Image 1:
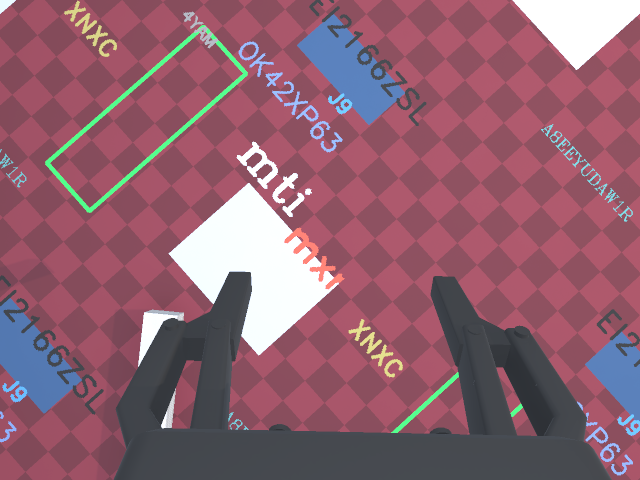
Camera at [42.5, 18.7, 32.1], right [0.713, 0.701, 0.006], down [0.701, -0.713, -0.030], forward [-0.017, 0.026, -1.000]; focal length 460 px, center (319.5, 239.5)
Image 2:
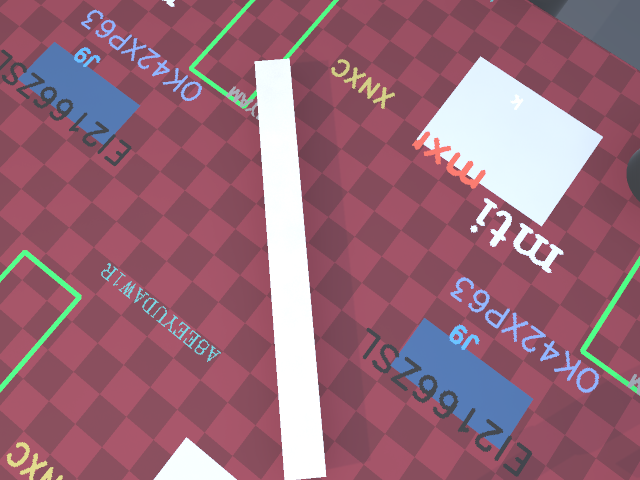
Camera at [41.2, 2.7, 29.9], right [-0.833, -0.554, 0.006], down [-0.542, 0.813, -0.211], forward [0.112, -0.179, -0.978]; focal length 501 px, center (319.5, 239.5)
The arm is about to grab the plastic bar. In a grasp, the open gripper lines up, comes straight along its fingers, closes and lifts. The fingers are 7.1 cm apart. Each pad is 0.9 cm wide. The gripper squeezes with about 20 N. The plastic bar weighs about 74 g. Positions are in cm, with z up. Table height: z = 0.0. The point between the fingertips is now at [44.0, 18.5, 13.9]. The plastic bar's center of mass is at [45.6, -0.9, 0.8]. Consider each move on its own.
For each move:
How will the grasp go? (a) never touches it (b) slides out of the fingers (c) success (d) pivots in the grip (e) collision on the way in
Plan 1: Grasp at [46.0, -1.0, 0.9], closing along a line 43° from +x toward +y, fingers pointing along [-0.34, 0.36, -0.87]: c
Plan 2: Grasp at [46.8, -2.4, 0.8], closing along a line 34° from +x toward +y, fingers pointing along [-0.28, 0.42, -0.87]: c
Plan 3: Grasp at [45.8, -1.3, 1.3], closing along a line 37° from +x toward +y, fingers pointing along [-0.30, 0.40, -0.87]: c
